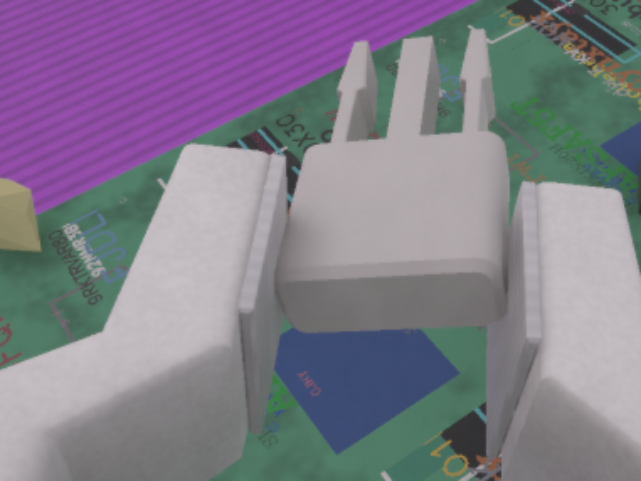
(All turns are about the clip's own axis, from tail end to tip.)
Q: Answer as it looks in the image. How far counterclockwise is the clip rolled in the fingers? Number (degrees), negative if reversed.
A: 15.5
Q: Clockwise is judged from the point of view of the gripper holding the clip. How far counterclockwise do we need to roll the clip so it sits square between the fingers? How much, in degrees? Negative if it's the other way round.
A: -15.5
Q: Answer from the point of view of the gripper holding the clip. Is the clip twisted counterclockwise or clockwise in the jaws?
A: counterclockwise
